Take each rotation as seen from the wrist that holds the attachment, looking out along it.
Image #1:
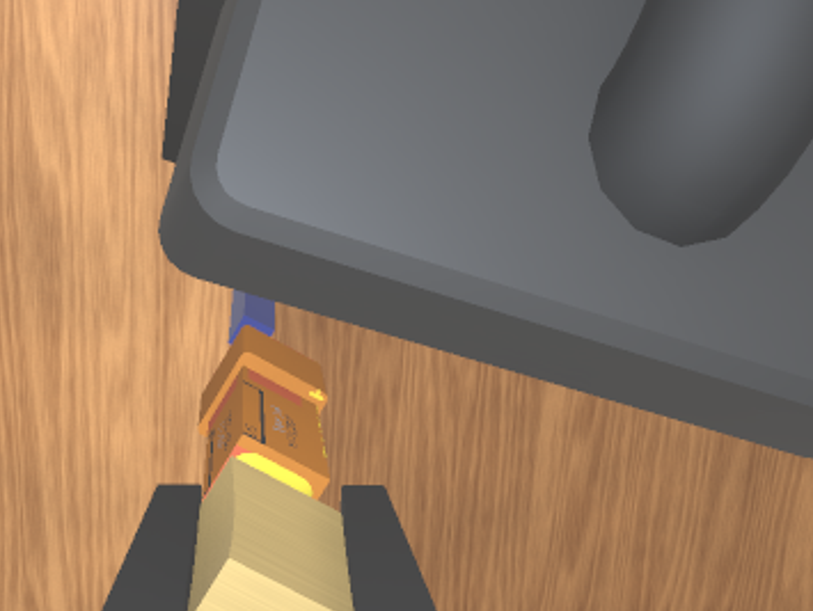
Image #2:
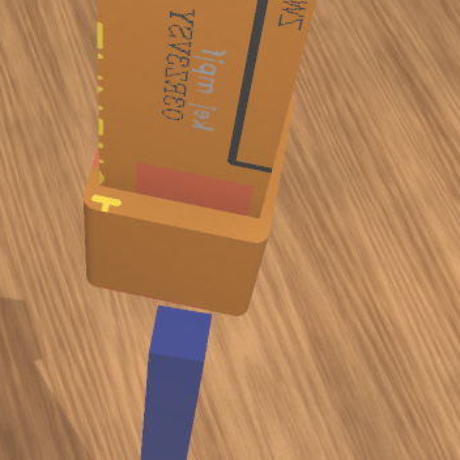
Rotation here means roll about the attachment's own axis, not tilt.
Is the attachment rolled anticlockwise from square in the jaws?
no

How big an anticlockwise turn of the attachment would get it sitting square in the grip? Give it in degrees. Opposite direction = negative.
30
